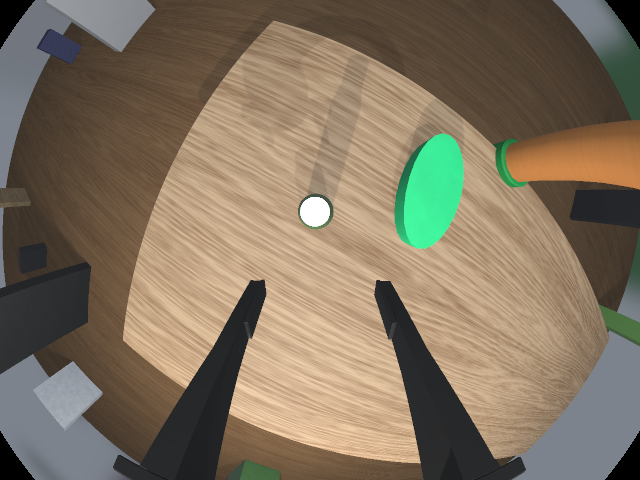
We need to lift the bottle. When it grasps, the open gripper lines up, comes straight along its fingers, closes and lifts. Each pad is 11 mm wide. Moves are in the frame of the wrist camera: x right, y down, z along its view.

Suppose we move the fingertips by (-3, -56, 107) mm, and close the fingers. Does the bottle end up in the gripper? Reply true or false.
true

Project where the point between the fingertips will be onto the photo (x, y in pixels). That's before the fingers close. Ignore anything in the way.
(316, 211)

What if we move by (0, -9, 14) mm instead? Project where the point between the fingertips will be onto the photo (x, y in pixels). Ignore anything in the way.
(320, 268)

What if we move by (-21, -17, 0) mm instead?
(282, 258)
